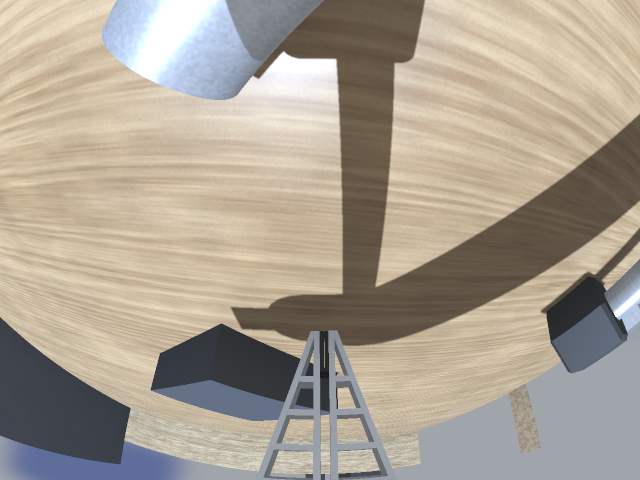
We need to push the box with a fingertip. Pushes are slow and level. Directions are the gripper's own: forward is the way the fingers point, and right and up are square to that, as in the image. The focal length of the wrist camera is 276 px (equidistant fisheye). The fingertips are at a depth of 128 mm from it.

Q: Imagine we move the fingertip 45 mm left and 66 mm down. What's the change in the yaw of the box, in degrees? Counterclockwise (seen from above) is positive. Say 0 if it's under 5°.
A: 0

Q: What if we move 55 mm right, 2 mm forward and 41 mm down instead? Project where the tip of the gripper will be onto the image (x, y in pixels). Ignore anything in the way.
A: (410, 355)

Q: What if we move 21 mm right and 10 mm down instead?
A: (363, 342)

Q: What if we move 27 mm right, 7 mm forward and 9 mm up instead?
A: (379, 311)

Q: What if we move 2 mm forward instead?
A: (323, 332)

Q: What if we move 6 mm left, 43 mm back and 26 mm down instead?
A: (313, 429)
